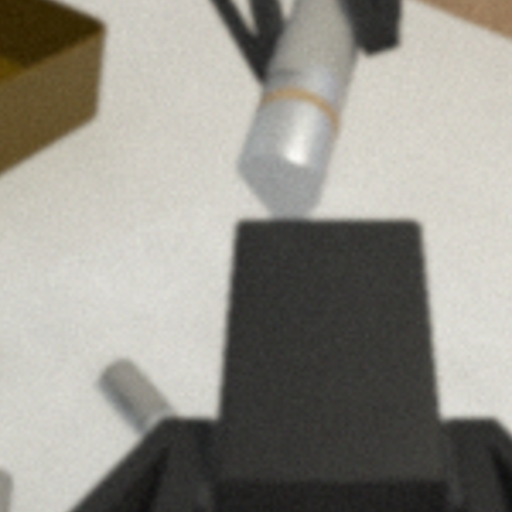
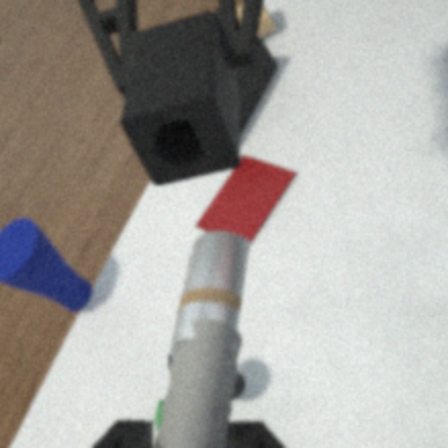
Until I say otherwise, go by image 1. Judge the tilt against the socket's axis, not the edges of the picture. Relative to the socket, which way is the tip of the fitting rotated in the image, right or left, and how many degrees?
Left, 9 degrees

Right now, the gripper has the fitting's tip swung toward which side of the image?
Left

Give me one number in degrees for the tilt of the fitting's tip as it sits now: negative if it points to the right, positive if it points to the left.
+9°

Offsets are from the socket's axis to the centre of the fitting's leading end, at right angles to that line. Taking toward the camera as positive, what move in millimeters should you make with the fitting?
6.6 mm

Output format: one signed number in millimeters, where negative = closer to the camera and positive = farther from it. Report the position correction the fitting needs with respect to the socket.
-6.6

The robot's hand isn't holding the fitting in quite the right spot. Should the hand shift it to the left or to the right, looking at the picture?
It should shift it to the right.

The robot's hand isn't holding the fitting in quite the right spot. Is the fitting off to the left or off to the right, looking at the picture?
It's off to the left.

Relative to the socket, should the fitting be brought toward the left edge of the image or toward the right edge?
It should be brought toward the right edge.
